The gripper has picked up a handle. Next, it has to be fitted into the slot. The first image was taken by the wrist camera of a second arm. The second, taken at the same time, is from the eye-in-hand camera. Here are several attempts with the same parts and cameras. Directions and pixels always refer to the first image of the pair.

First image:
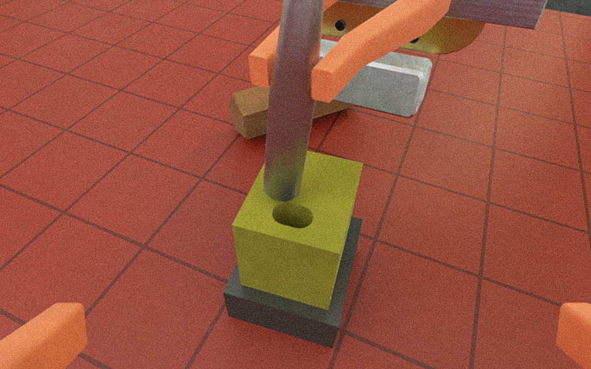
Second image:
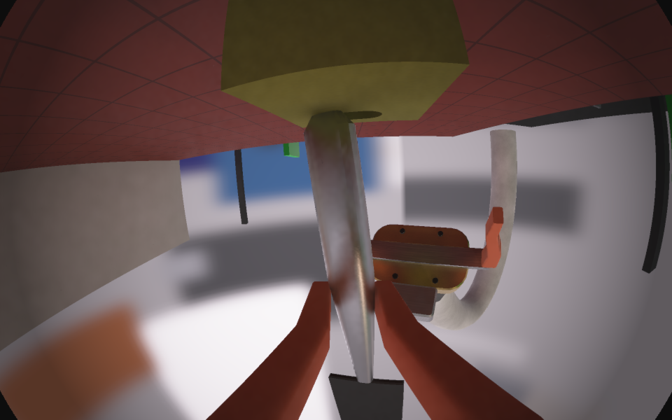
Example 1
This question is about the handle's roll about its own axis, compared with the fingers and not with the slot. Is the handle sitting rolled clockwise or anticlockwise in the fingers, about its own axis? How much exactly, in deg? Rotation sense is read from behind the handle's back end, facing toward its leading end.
anticlockwise, 19°
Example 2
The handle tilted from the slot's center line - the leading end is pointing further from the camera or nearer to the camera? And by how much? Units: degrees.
further, 2°
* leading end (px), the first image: x=280, y=195

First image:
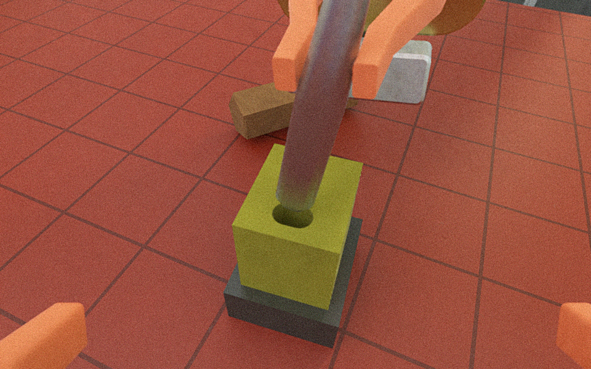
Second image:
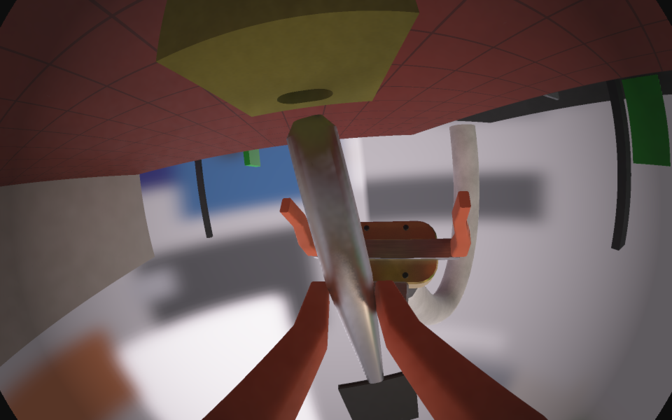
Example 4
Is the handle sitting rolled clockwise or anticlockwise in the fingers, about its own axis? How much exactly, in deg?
0°
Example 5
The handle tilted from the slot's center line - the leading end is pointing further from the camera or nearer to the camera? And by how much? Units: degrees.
further, 1°
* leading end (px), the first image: x=293, y=204

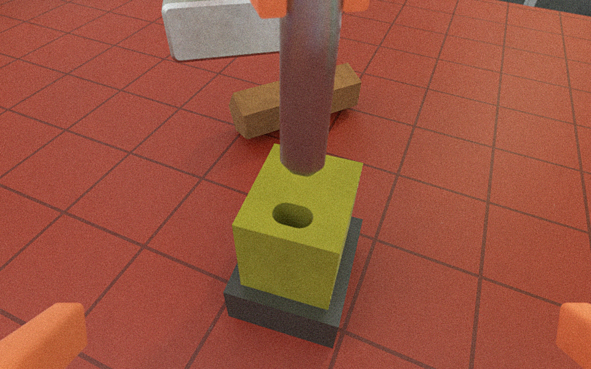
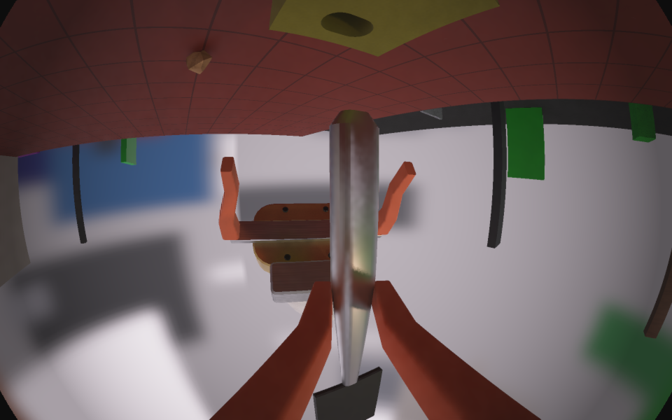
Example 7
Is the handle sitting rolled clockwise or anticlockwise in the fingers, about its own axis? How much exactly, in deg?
clockwise, 28°
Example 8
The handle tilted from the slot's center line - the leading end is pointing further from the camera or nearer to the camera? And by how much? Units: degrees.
0°
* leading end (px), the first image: x=301, y=169

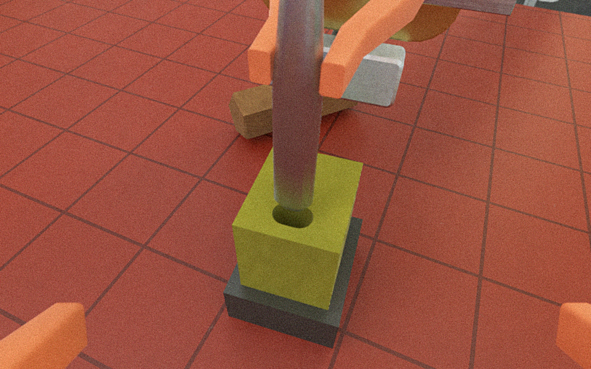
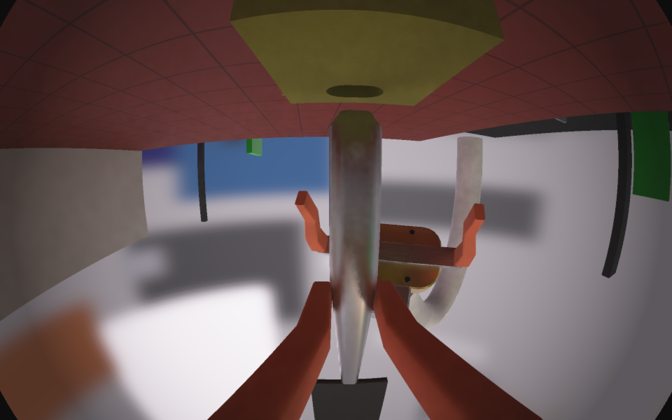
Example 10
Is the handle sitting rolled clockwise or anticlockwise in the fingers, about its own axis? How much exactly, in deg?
0°
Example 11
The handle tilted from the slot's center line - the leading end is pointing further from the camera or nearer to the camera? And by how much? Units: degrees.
0°
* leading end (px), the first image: x=293, y=204

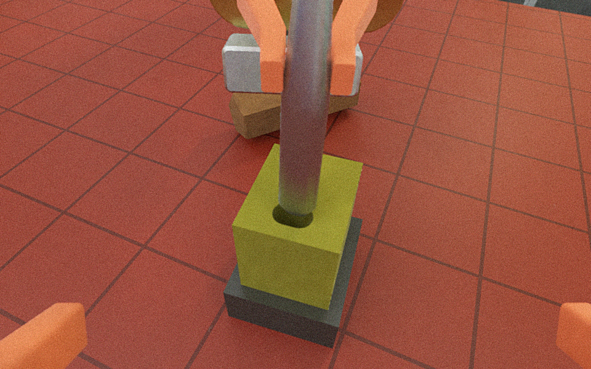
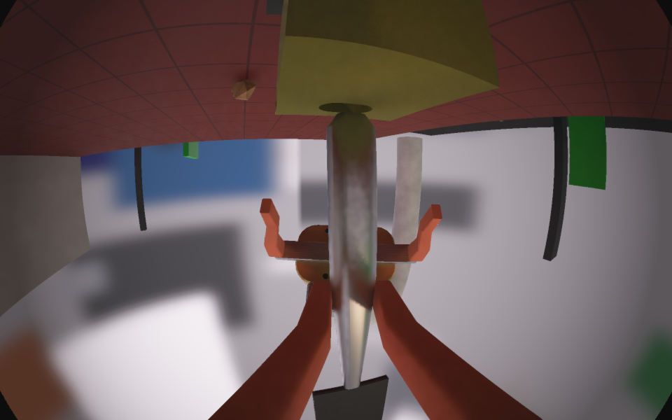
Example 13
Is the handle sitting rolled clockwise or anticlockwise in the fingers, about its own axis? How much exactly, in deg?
clockwise, 15°
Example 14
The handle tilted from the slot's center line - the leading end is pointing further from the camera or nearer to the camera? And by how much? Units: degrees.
nearer, 4°
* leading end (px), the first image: x=296, y=210

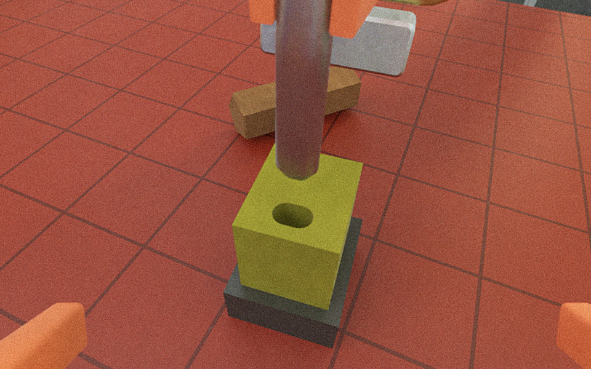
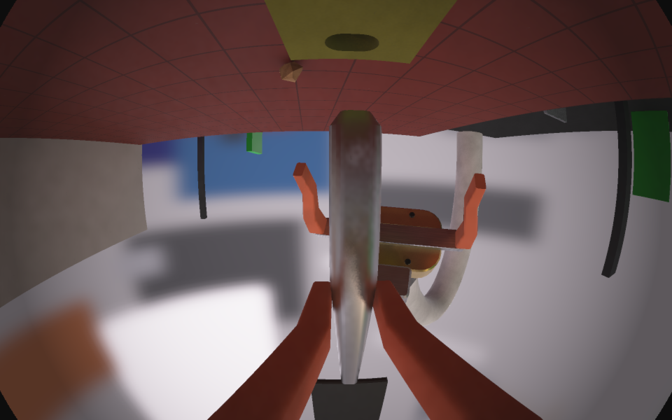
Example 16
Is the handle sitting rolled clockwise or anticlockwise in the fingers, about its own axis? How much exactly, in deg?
0°
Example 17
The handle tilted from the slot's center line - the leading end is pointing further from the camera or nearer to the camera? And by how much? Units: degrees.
0°
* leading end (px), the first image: x=296, y=173
